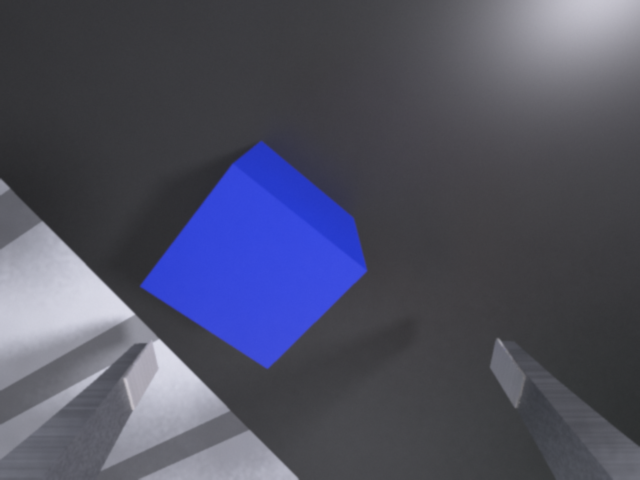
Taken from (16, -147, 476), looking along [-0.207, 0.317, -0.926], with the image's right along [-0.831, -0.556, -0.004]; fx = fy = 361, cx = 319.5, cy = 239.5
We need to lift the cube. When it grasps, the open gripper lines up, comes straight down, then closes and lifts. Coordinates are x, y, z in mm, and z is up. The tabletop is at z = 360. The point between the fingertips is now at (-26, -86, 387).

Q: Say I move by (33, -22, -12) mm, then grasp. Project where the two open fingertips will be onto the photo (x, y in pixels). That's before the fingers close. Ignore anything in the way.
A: (101, 228) and (447, 225)

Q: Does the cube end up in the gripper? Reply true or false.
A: true
